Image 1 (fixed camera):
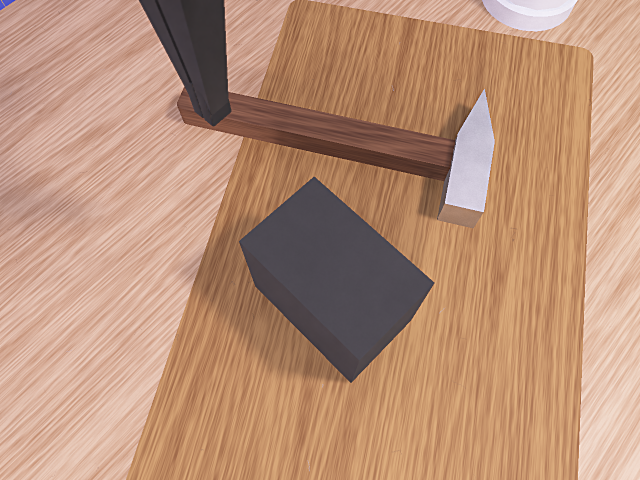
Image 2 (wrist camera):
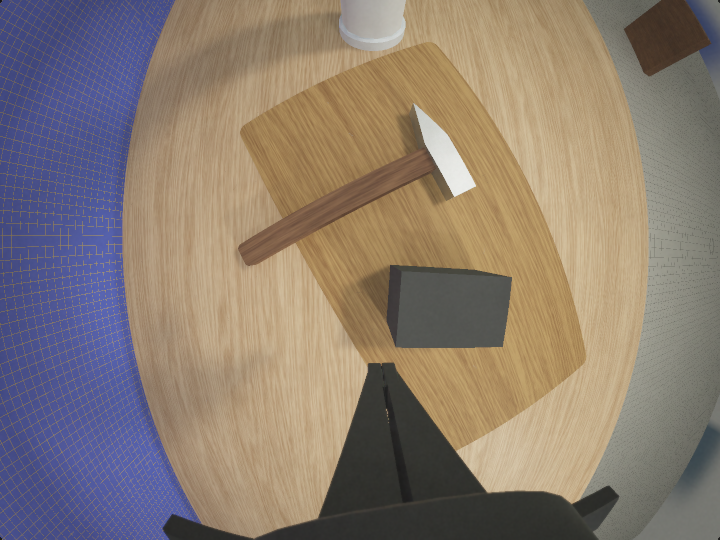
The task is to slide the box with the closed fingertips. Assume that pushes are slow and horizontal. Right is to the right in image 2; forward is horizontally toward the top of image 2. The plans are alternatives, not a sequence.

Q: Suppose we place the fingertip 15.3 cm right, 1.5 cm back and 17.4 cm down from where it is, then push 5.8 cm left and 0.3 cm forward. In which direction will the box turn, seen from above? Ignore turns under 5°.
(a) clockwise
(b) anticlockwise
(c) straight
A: a

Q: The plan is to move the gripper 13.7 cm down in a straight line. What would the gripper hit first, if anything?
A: Nothing
